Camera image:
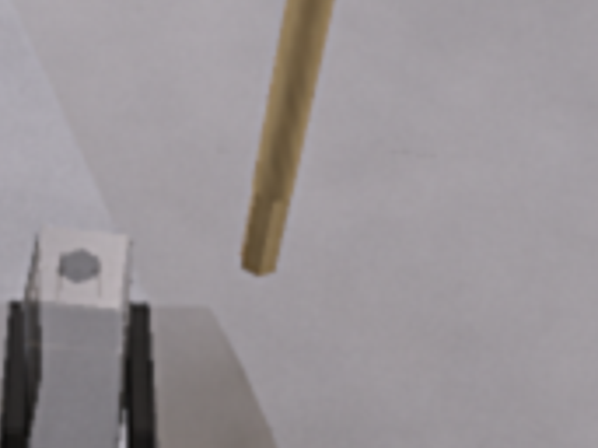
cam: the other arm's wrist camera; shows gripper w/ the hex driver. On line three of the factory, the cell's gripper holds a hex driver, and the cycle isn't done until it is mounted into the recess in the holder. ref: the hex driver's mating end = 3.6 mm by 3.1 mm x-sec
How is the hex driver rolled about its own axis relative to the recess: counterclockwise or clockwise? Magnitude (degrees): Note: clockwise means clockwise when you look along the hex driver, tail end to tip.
counterclockwise, 2.6 deg
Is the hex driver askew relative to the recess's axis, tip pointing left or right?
left
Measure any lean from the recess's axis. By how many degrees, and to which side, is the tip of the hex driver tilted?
2.3° to the left
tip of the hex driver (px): x=257, y=263
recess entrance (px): x=79, y=266
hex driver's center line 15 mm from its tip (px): x=281, y=144
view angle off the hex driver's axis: 42.4 deg
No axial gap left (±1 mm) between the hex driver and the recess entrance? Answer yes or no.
yes
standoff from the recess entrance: 0 mm
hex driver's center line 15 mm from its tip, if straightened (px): x=274, y=142
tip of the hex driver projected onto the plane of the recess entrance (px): x=257, y=265
